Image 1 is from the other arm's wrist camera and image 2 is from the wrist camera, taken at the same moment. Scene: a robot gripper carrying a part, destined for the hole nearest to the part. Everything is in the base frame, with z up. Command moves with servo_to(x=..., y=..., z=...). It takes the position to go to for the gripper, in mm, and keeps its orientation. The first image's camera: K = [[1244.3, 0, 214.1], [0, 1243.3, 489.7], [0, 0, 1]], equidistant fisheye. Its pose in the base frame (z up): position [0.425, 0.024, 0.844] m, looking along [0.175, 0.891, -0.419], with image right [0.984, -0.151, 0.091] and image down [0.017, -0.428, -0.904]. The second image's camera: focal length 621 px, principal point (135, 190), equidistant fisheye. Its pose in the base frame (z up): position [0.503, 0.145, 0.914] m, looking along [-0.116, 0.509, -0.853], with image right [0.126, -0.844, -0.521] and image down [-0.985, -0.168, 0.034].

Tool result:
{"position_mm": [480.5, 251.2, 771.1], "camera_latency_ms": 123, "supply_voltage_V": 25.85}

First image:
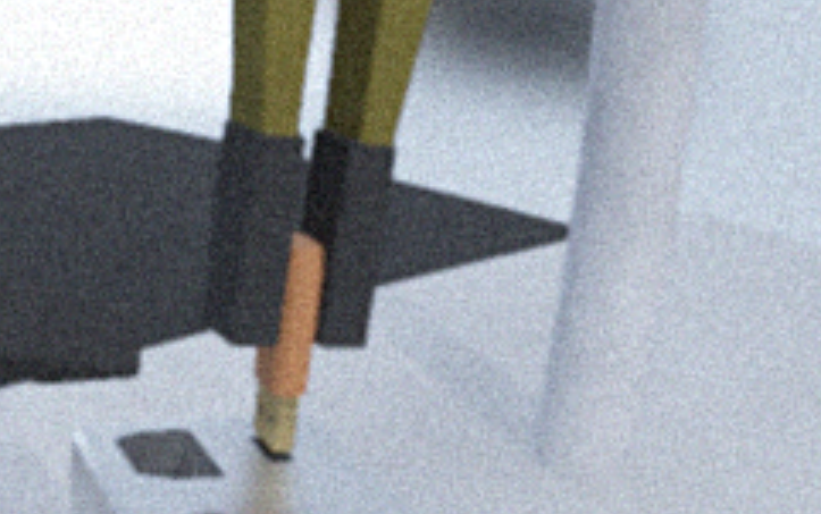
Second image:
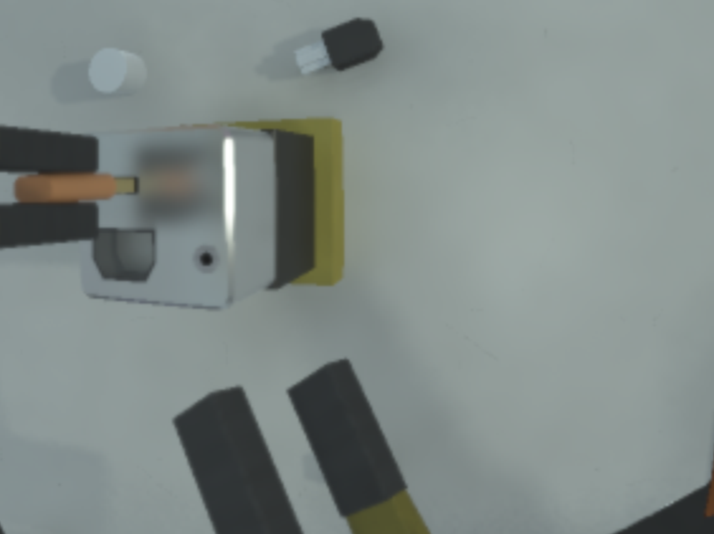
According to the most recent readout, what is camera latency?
123 ms
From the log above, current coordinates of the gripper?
[480.5, 251.2, 771.1]
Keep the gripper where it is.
servo_to(x=480.5, y=251.2, z=771.1)
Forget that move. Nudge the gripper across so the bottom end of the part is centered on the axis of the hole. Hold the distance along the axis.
servo_to(x=480.5, y=251.1, z=771.1)
